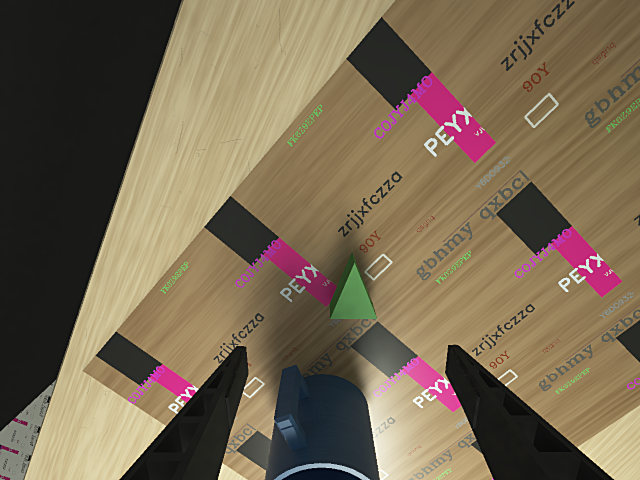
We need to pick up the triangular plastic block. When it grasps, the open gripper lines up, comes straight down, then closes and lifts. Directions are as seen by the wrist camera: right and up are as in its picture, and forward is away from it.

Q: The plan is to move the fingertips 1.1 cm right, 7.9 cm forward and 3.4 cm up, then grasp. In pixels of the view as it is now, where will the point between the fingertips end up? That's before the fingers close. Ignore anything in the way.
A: (352, 274)

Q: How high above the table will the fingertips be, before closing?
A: 1.8 cm

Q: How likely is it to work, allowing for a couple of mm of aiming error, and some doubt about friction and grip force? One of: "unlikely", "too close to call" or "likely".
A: likely

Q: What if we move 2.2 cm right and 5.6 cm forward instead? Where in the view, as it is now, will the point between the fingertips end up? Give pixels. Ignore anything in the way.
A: (374, 329)

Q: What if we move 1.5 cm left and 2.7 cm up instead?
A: (316, 303)

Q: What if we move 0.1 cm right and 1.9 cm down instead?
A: (348, 397)

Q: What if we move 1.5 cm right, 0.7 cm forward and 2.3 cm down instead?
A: (375, 400)
